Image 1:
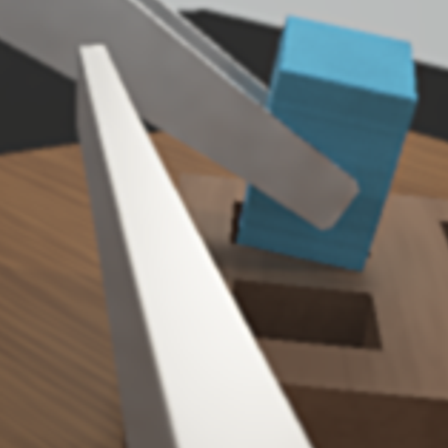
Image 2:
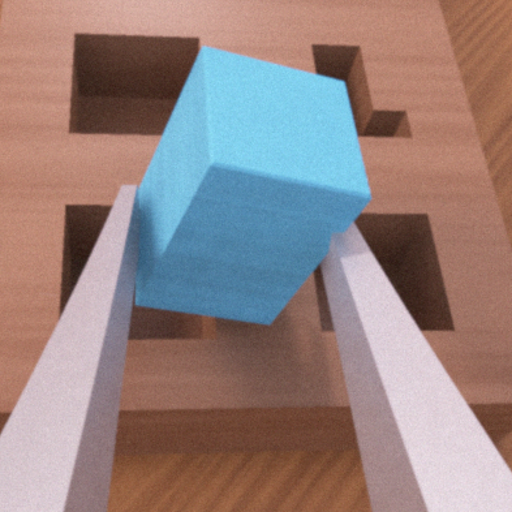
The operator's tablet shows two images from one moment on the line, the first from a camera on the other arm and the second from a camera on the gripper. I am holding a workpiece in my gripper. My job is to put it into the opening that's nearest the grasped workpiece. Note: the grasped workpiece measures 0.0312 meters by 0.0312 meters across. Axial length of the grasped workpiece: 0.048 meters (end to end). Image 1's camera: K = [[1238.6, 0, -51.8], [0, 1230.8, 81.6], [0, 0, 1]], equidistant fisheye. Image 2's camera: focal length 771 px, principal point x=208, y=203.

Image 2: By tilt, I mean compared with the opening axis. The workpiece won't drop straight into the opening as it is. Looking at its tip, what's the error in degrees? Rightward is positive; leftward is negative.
-14°
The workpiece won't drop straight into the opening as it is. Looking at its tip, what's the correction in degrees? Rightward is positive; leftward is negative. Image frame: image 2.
+14°
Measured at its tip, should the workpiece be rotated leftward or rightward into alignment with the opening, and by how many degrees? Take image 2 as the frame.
Rightward, 14°
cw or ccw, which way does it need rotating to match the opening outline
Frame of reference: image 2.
ccw
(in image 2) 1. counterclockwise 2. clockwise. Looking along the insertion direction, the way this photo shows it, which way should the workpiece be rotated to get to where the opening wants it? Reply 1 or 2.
1
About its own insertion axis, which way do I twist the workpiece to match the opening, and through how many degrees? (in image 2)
Counterclockwise, through 2 degrees.
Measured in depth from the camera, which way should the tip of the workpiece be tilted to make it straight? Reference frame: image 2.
Away from the camera
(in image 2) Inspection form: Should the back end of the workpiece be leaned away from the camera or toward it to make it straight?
The back end should be leaned 9° toward the camera.
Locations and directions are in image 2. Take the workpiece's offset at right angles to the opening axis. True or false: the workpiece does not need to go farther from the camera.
True
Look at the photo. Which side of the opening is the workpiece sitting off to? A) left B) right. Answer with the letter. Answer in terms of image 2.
B
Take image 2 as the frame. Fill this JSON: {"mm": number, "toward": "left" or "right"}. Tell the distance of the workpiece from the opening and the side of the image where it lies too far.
{"mm": 14.2, "toward": "right"}
